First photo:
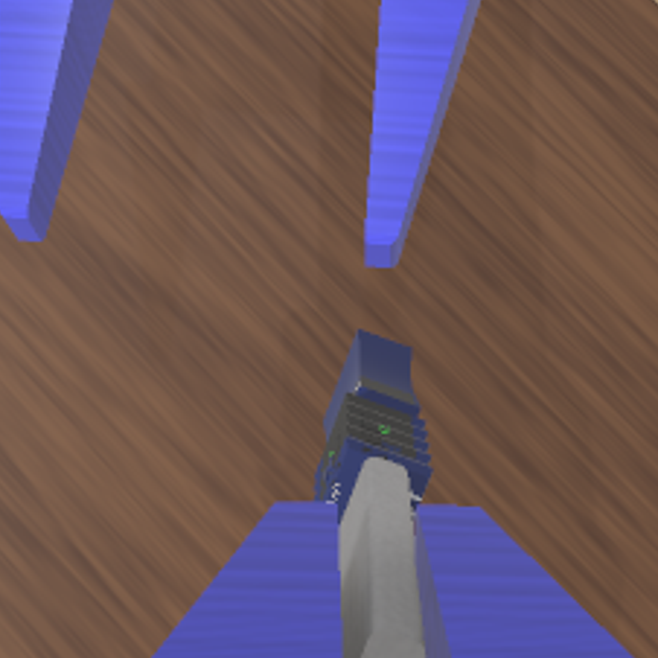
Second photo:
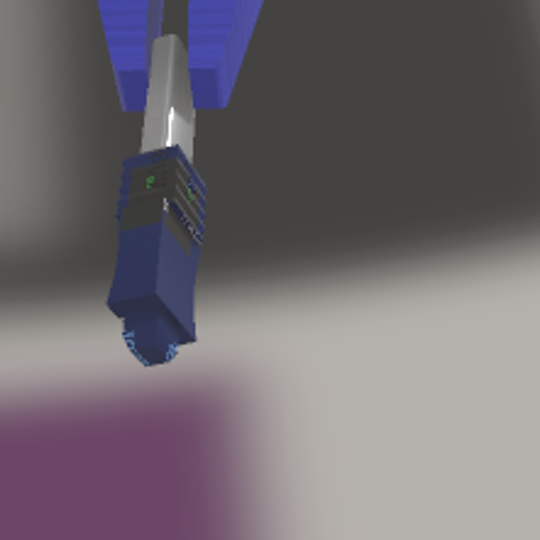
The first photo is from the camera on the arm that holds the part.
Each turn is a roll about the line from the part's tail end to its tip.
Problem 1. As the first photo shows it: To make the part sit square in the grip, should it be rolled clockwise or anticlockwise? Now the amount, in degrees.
19 deg anticlockwise

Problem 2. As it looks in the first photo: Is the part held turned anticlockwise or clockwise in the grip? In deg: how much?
19 deg clockwise

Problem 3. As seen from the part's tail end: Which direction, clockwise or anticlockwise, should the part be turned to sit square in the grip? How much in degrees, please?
19 deg anticlockwise

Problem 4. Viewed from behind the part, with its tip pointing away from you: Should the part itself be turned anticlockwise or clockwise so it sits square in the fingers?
anticlockwise

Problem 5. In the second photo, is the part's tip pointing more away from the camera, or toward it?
toward
